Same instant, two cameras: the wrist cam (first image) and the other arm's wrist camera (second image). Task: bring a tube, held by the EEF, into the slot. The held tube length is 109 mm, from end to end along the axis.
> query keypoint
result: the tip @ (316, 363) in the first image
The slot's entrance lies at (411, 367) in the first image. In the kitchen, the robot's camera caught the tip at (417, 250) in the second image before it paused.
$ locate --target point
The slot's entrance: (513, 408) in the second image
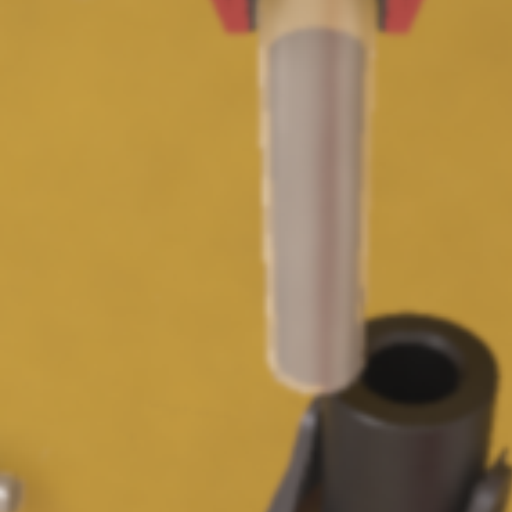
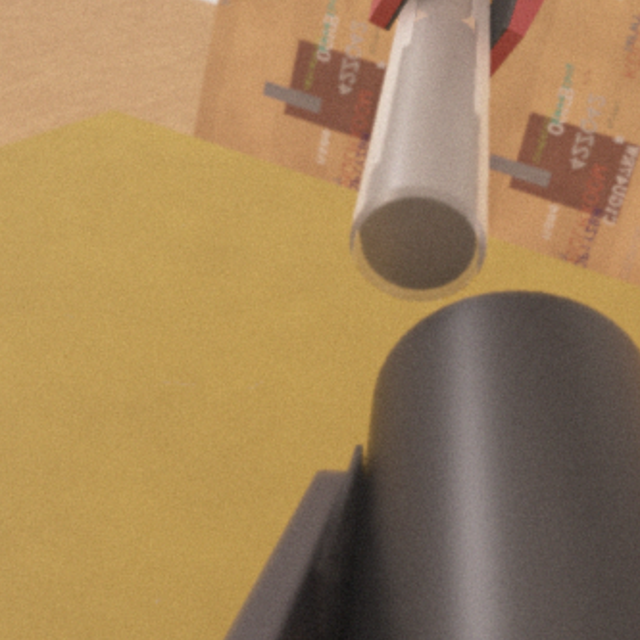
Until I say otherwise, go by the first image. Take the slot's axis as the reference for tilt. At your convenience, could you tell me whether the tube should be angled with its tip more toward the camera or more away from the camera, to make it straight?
Toward
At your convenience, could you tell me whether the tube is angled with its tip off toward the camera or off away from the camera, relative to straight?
Away
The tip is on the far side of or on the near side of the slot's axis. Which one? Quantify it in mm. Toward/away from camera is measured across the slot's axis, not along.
9.6 mm to the near side
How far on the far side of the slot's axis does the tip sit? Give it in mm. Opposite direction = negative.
-9.6
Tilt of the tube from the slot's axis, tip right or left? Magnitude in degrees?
0.3 degrees left
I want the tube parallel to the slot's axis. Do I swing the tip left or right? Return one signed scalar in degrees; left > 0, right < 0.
-0.3
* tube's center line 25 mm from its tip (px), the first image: (316, 248)
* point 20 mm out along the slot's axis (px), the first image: (417, 277)
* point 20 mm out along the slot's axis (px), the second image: (506, 312)
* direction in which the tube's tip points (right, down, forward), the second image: [-0.03, 0.49, -0.87]
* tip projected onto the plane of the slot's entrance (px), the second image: (414, 289)
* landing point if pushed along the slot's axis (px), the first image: (316, 400)
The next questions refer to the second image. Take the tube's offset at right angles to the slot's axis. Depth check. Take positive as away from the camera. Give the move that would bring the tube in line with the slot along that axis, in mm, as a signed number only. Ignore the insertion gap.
+15.8
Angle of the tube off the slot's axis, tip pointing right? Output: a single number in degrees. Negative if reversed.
-1.7
